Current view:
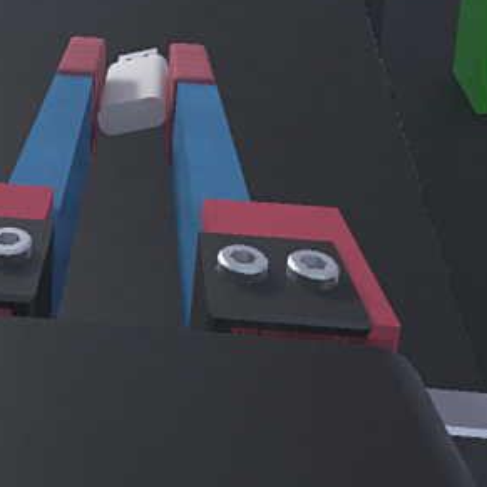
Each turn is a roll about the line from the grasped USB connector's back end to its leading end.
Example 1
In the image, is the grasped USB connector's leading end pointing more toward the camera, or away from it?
Away
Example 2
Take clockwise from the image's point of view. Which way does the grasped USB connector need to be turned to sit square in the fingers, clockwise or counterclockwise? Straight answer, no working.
Clockwise
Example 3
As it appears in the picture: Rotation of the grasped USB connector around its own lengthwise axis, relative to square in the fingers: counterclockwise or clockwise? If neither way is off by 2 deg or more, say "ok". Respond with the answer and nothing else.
Counterclockwise
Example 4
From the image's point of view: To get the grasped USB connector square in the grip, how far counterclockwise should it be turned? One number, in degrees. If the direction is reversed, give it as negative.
-17.4
